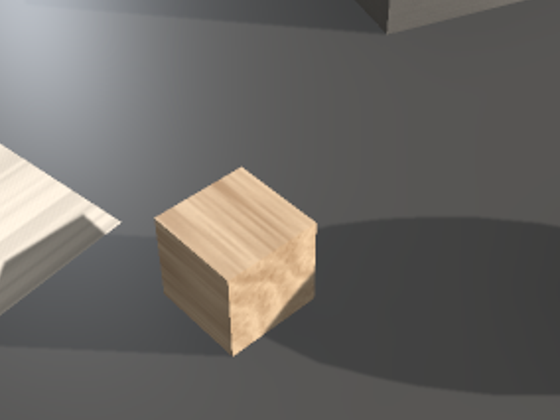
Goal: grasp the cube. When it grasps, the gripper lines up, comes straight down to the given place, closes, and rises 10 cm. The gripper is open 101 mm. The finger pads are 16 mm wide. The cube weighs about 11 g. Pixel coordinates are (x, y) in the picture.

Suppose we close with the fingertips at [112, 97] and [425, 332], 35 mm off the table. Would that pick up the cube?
No.
